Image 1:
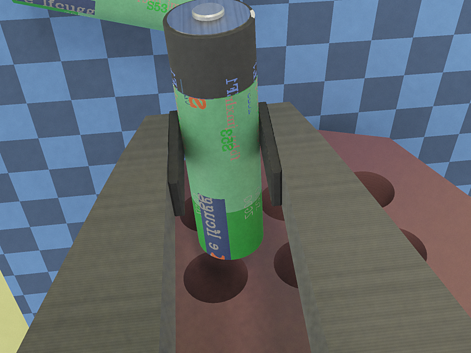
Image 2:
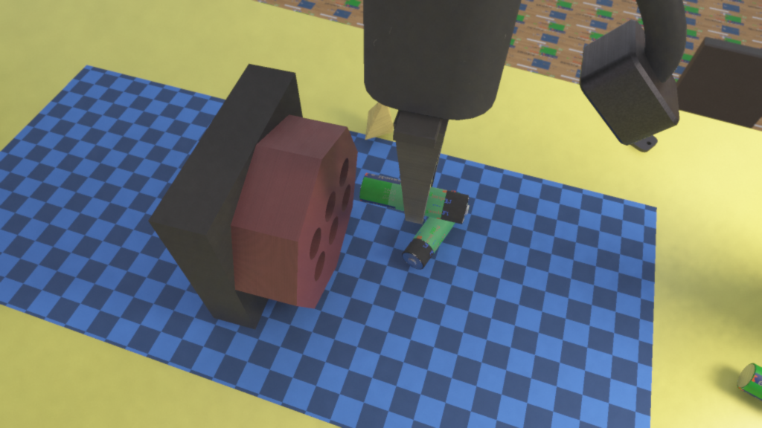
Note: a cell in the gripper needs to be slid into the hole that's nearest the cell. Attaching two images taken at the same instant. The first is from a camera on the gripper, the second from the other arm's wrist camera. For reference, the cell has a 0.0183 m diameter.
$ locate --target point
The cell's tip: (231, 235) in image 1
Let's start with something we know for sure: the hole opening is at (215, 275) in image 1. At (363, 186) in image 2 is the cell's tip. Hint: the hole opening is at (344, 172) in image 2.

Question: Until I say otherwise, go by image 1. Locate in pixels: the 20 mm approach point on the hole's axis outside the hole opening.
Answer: (209, 230)
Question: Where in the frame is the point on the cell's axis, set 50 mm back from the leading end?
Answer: (215, 81)
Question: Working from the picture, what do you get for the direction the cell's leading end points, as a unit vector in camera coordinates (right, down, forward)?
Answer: [0.06, 0.75, 0.66]
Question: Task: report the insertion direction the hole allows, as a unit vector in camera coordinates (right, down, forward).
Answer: [0.06, 0.75, 0.66]
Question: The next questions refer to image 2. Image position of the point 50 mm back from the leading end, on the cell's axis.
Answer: (441, 204)
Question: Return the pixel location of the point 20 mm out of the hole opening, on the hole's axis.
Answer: (374, 179)
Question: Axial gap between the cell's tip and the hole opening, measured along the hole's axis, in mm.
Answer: 14.3 mm
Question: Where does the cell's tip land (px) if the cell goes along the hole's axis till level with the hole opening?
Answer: (341, 182)
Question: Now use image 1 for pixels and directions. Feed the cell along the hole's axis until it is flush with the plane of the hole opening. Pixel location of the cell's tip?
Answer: (234, 266)
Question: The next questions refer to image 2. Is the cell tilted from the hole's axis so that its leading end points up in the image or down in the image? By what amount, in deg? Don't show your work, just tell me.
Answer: 0°
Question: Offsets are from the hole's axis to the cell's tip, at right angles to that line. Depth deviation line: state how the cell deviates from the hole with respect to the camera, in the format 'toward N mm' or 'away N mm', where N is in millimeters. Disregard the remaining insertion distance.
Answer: toward 1.7 mm
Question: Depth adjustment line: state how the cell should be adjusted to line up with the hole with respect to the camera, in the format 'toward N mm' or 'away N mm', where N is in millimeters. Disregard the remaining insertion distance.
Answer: away 1.7 mm
